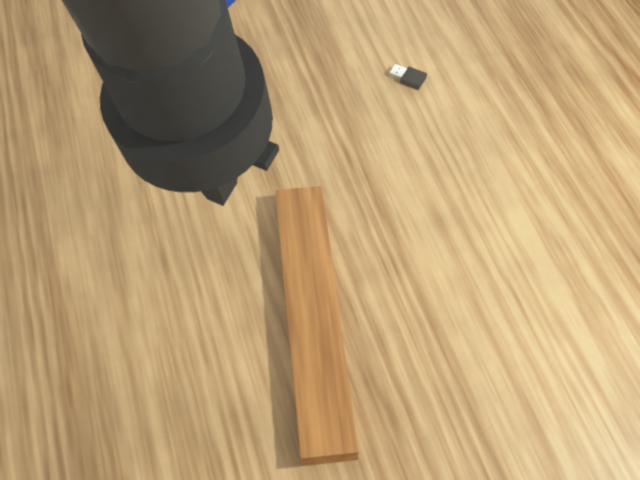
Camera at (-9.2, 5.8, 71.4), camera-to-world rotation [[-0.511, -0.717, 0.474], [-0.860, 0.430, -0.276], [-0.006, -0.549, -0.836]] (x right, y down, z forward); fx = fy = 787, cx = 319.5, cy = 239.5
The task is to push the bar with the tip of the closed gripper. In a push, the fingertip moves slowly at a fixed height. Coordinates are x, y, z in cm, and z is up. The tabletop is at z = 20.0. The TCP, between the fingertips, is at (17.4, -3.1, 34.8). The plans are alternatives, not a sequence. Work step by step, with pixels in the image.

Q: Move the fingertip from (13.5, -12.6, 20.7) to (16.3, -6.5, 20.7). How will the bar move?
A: Center of mass: (312, 312)
Path: (381, 289) to (290, 298)
Looking along the push, its line passes 1.5 cm right of the center of mass.
Pushing on the right turns it counterclockwise.
Answer: It slides, and turns counterclockwise by about 20° (seen from above).

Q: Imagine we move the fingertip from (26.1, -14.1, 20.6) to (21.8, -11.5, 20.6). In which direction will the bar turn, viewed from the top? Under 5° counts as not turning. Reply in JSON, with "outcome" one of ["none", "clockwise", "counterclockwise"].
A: Center of mass: (312, 312)
Path: (313, 167) to (312, 218)
Looking along the push, its line passes 0.1 cm right of the center of mass.
That leaves almost no lever to turn it.
Answer: {"outcome": "none"}

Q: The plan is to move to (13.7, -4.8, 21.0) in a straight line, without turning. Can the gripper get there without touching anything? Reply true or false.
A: Path of the gripper's tip: (222, 192) to (288, 333)
Height above the table: 14.8 cm to 1.0 cm
After 13.7 cm, a finger hits the bar at (289, 334).
Answer: false

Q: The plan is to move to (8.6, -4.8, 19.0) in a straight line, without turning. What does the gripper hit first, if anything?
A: Path of the gripper's tip: (222, 192) to (325, 403)
Height above the table: 14.8 cm to -1.0 cm
After 15.2 cm, a finger hits the bar at (306, 382).
Answer: The bar
